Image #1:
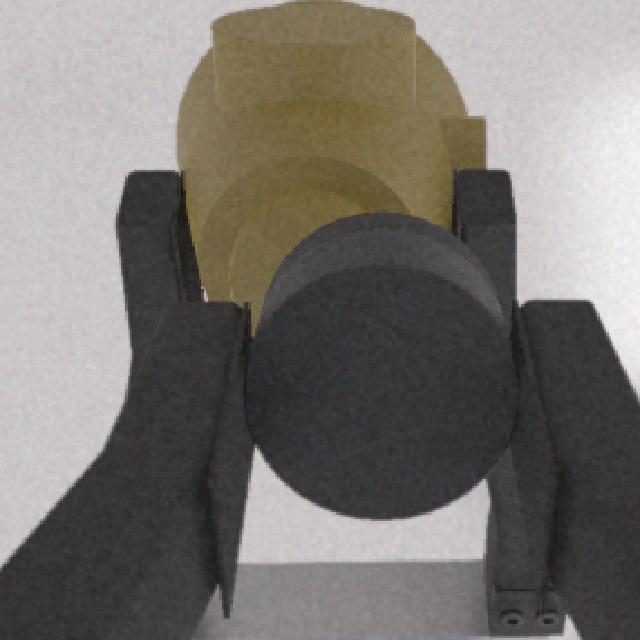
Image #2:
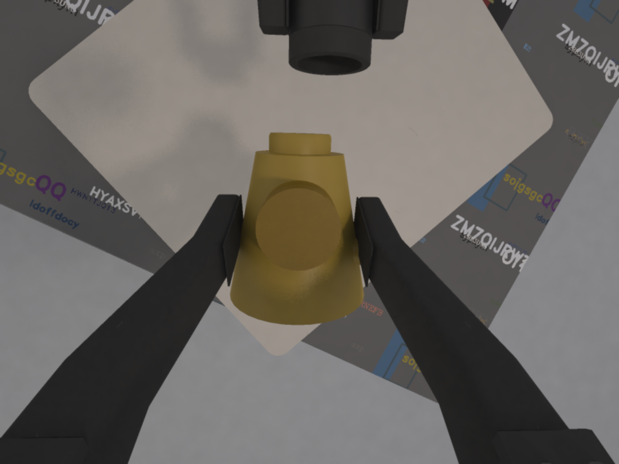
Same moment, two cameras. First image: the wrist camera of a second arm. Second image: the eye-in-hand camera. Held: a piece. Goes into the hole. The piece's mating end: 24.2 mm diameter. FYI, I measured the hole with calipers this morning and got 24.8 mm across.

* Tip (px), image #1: (309, 284)
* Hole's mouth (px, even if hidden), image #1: (381, 329)
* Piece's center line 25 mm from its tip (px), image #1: (316, 226)
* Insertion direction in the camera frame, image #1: [0.03, 0.42, -0.91]
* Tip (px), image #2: (300, 133)
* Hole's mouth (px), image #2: (329, 65)
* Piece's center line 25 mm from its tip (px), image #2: (299, 197)
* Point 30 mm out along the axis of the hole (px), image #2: (327, 146)
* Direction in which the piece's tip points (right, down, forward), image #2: [0.03, -0.96, -0.28]
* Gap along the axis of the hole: 2.5 cm
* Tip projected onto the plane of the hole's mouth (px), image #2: (301, 63)
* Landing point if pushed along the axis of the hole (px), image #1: (299, 341)

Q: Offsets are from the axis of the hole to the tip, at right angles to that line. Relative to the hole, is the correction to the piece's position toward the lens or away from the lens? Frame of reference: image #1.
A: Toward the lens

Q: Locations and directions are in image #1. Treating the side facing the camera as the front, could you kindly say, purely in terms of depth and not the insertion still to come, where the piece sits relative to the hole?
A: Behind it

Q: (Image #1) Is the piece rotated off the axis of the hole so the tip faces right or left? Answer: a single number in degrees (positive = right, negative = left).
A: 1

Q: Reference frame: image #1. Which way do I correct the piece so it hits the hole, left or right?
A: right

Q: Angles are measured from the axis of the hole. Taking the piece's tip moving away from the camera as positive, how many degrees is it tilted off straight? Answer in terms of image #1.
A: 5°

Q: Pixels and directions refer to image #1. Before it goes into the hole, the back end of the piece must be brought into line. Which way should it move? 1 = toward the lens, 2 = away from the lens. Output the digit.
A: 2

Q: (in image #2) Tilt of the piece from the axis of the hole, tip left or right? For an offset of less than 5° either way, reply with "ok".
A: ok

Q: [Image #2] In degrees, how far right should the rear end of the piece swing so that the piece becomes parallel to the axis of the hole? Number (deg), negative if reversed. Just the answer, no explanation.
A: 0
